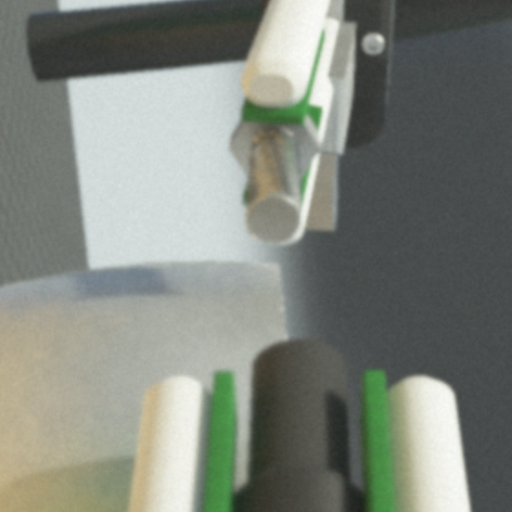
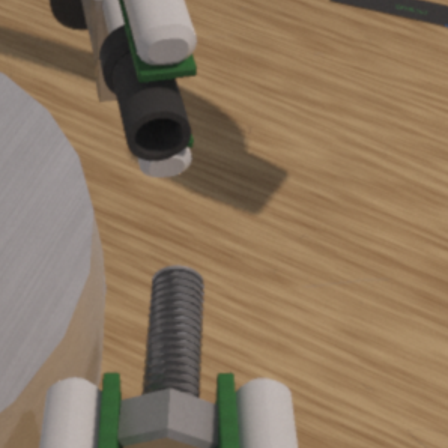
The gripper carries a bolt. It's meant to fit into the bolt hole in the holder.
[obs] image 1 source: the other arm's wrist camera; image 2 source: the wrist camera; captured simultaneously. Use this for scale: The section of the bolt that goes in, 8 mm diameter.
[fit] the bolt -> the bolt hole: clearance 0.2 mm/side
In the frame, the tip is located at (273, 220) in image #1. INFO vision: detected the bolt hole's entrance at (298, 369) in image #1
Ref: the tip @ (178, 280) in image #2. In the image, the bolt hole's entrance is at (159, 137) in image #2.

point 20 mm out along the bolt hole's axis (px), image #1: (298, 248)
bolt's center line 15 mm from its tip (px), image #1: (274, 171)
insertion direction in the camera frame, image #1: [0.00, 0.68, -0.74]
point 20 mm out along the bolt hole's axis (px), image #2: (182, 225)
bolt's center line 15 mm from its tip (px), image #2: (172, 367)
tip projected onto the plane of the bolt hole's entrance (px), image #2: (147, 153)
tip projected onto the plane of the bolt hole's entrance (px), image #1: (269, 380)
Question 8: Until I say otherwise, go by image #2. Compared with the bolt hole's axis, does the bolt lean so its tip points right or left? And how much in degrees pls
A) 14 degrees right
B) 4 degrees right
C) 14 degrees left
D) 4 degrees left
A
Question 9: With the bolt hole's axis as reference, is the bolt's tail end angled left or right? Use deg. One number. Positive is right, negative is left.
-14
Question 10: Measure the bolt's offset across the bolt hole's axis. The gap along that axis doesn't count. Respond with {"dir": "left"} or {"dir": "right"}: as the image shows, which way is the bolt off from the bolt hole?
{"dir": "left"}
